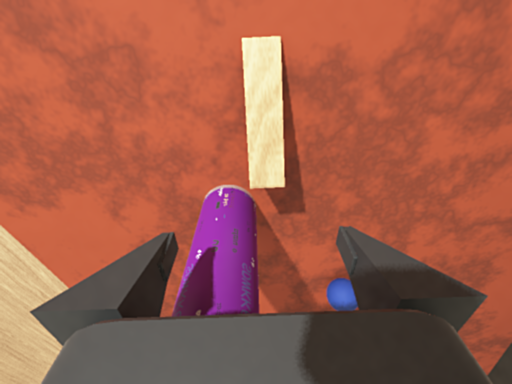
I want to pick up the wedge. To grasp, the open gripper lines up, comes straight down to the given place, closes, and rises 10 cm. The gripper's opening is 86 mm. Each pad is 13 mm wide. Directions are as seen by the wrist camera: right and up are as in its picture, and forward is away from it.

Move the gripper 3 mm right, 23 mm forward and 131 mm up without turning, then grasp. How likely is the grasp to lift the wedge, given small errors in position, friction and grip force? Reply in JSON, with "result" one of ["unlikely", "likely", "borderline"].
{"result": "unlikely"}

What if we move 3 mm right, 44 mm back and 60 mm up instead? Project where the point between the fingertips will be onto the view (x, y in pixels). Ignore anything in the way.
(265, 89)

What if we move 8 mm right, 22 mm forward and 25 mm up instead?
(269, 191)
